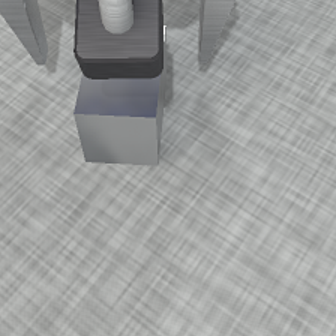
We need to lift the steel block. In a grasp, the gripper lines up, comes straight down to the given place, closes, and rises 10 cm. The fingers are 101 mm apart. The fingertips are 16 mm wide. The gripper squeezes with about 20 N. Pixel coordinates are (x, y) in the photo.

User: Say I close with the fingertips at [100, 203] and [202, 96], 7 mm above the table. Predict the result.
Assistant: It slips out as the fingers close.
